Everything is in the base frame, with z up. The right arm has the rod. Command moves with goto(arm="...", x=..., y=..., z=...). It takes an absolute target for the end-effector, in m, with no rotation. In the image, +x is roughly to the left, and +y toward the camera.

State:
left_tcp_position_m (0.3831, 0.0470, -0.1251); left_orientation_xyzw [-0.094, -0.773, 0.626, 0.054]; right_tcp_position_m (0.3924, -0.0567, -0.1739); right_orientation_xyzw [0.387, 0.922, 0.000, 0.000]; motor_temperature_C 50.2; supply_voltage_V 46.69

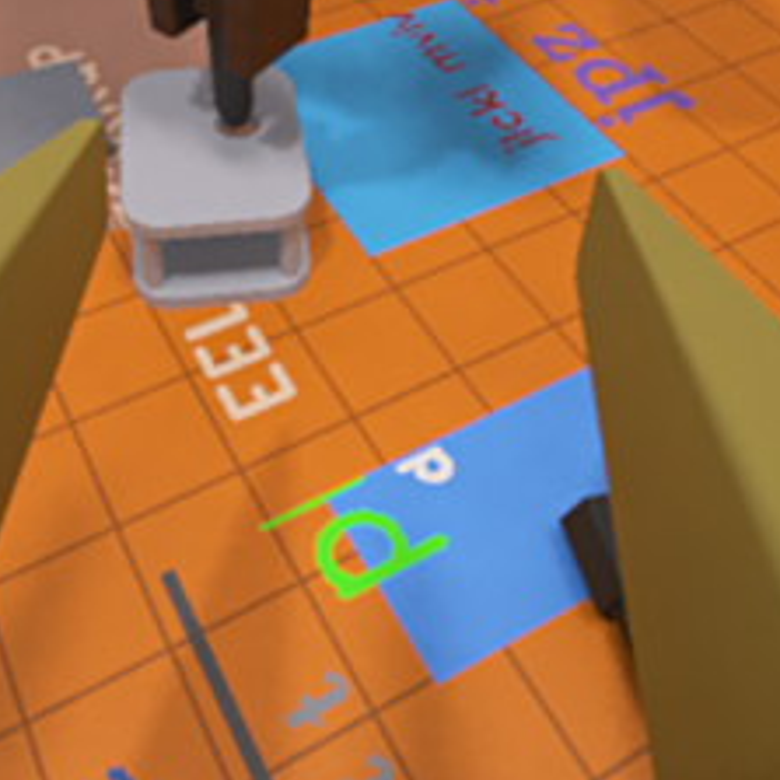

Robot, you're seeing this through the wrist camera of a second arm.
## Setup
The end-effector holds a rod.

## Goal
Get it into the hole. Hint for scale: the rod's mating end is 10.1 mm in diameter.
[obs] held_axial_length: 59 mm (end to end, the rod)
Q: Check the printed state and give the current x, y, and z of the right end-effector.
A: (0.3924, -0.0567, -0.1739)
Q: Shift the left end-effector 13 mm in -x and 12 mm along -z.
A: goto(arm="left", x=0.3701, y=0.0470, z=-0.1371)
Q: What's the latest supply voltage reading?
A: 46.69 V
